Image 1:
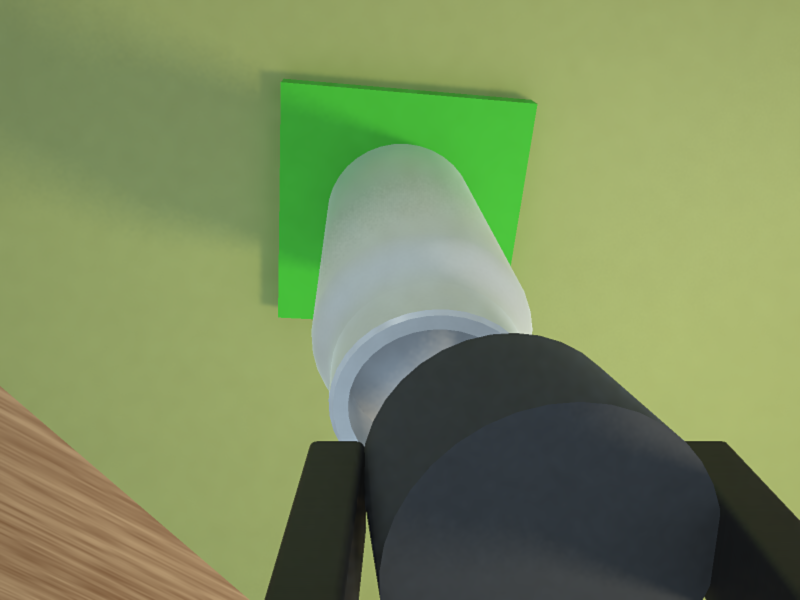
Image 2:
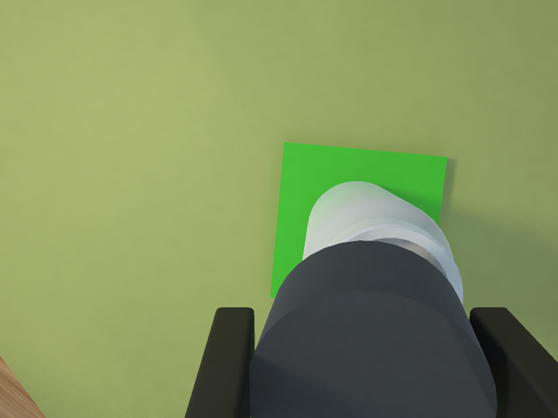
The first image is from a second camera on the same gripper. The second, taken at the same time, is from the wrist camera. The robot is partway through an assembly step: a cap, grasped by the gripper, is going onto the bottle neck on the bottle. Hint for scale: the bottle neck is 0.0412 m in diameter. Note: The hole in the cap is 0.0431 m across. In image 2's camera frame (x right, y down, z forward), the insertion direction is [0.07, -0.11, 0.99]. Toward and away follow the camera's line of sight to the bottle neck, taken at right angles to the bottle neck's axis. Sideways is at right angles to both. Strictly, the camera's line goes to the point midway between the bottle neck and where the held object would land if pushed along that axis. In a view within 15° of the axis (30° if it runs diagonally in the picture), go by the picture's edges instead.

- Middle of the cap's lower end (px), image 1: (499, 463)
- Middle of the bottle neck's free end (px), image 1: (435, 406)
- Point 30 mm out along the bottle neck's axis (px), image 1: (455, 516)
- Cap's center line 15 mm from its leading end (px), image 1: (528, 515)
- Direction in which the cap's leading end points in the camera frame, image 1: [-0.15, -0.27, 0.95]
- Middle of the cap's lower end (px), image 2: (365, 330)
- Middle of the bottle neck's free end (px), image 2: (389, 296)
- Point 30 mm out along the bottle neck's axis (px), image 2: (409, 338)
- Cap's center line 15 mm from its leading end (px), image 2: (365, 367)
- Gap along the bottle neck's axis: 20.4 mm
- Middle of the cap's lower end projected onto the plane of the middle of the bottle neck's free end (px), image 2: (358, 303)
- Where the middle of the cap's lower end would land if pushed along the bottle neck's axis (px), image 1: (479, 395)
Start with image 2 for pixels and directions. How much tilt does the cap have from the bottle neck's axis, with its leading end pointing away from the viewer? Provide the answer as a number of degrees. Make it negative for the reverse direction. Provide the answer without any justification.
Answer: -7
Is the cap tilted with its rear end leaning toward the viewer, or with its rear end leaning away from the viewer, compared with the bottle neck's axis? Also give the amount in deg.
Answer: 7° away
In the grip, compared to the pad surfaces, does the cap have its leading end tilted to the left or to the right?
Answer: Right
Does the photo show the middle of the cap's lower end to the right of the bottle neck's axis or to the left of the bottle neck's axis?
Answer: Left
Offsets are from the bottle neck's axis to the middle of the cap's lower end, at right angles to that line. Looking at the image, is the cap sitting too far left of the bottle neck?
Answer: Yes
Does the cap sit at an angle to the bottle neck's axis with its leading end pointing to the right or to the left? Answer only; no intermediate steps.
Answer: Right
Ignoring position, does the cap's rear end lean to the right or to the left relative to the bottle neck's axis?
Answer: Left
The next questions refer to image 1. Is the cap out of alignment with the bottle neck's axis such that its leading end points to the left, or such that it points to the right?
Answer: Left
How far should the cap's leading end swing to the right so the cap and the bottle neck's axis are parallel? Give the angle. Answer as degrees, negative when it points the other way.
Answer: 7
